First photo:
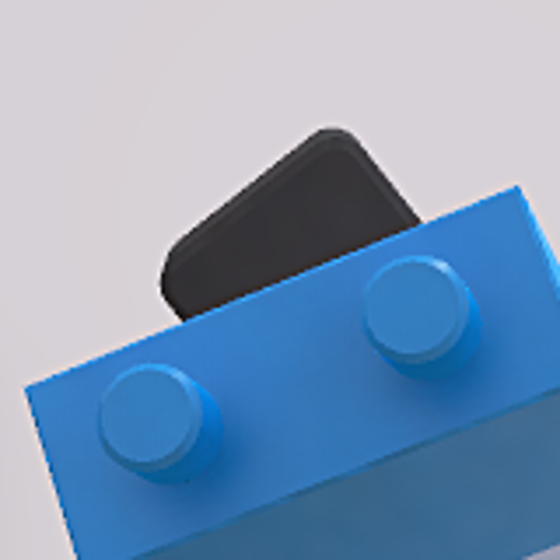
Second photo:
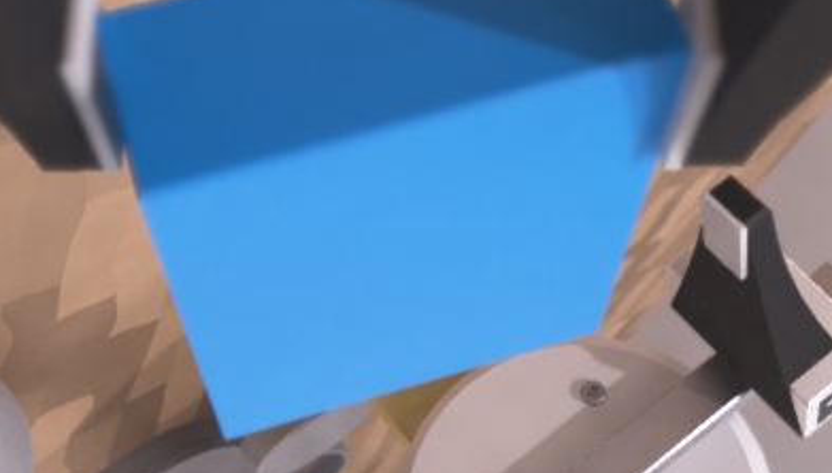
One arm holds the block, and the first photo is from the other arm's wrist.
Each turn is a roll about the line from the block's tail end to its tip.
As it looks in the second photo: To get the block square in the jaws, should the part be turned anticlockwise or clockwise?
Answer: clockwise
